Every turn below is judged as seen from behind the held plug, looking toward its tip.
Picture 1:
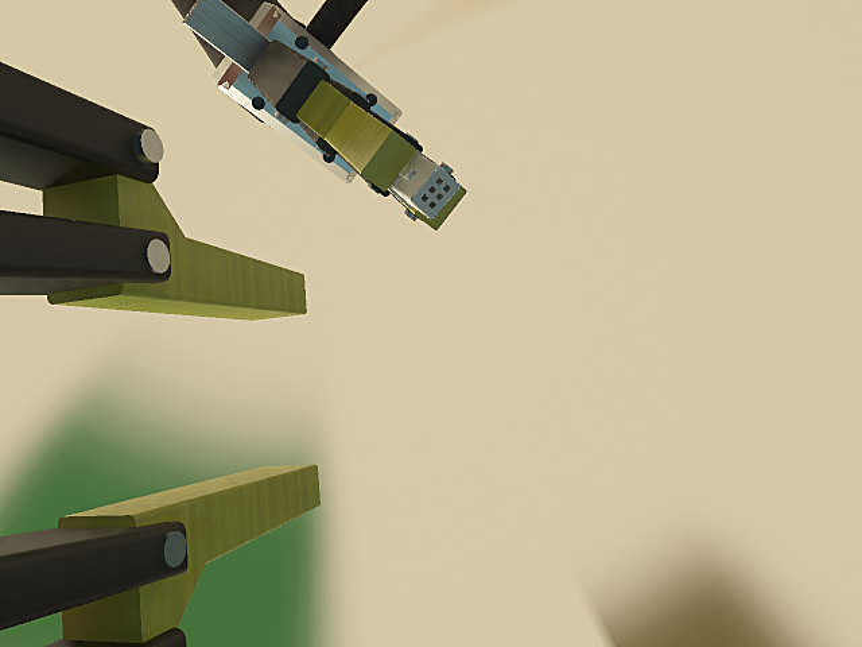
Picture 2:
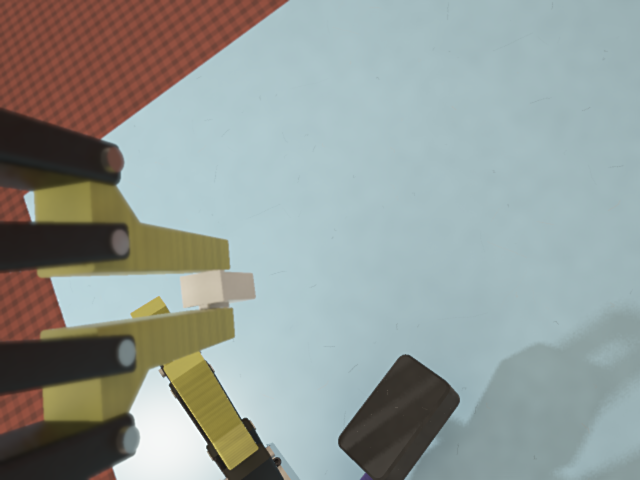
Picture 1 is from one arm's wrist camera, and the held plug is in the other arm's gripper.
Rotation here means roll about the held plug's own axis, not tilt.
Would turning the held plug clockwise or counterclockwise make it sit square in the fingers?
clockwise

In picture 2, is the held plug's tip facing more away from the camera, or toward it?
away

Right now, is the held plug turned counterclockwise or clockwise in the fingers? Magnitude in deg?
4.7° counterclockwise
